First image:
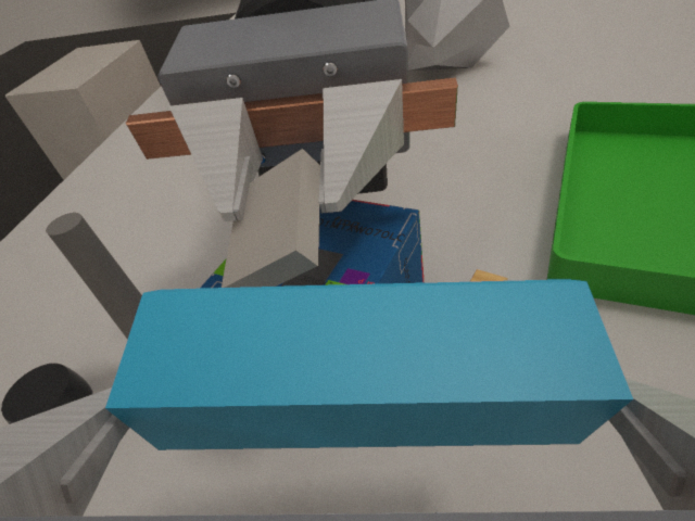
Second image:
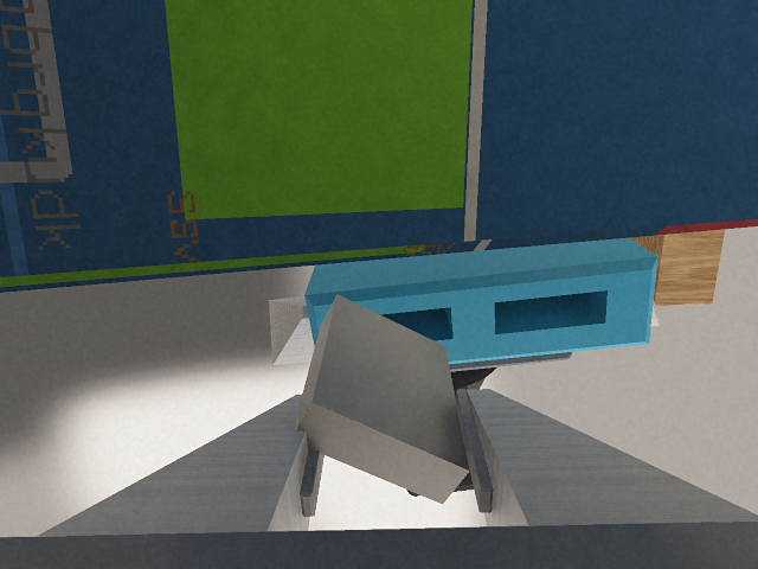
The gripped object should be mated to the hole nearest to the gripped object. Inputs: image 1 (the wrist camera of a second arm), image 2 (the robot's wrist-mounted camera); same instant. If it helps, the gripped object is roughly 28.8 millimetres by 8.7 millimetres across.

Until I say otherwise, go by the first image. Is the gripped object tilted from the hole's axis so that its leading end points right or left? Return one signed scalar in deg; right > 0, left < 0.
1.2

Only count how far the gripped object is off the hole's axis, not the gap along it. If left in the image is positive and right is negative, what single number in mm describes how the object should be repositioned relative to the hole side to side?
-1 mm

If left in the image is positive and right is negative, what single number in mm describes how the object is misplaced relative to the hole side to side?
+1 mm

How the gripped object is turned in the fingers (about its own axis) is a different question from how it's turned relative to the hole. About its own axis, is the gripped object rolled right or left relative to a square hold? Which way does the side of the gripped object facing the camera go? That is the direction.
Left

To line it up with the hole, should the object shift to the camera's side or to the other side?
the camera's side

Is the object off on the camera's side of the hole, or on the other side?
the other side

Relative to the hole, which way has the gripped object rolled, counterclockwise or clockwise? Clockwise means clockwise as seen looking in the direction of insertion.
Clockwise

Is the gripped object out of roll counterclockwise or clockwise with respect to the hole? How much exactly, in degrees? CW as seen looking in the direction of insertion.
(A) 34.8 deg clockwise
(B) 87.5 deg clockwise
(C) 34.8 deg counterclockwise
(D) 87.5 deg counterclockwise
A
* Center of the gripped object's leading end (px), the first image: (268, 277)
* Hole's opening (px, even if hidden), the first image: (267, 315)
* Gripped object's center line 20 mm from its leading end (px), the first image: (273, 223)
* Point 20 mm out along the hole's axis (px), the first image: (275, 250)
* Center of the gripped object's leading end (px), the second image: (383, 335)
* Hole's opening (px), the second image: (397, 329)
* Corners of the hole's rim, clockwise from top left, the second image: (341, 318), (450, 307), (453, 338), (346, 350)
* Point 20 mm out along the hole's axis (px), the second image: (400, 368)
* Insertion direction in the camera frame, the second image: [0.01, -0.38, 0.92]
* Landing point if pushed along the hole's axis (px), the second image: (383, 305)
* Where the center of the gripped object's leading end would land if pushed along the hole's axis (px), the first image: (261, 330)

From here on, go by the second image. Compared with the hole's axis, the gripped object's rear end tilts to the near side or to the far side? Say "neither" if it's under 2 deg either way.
neither

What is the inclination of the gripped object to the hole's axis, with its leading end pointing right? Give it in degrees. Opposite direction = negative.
0.9
